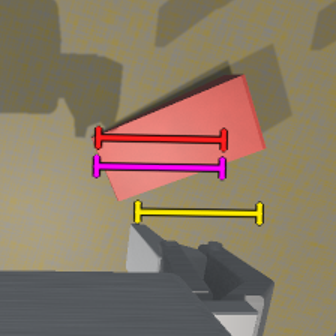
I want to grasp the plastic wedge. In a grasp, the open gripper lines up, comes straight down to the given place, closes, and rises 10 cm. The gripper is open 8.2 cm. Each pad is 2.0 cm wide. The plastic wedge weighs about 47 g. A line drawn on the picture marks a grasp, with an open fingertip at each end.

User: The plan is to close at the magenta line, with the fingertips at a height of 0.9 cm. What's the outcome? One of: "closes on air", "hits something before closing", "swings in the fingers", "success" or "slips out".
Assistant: hits something before closing
